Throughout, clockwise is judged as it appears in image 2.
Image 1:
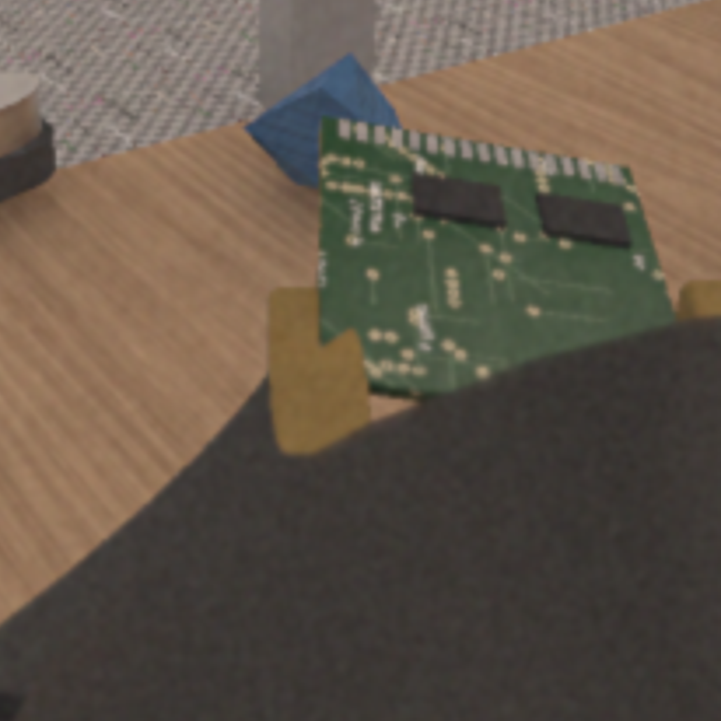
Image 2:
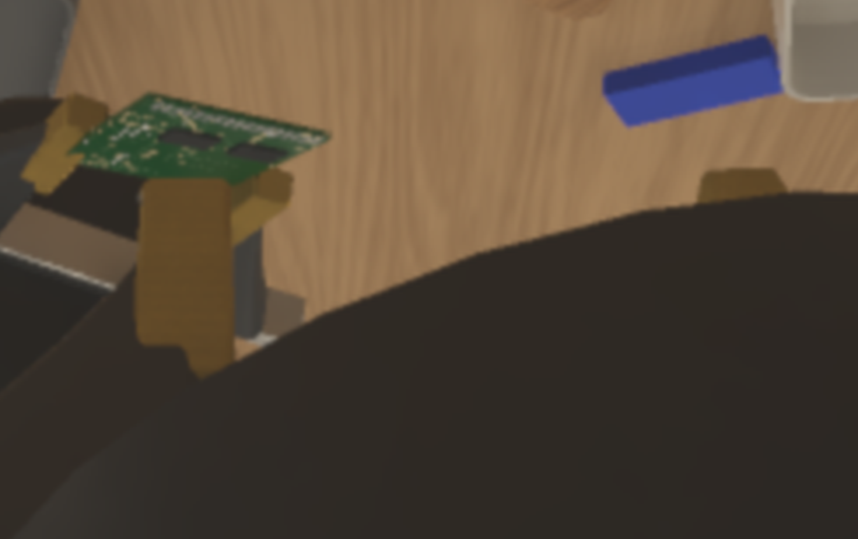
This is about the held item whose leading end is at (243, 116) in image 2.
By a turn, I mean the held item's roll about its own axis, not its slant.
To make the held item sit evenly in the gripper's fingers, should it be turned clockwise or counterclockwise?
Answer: clockwise
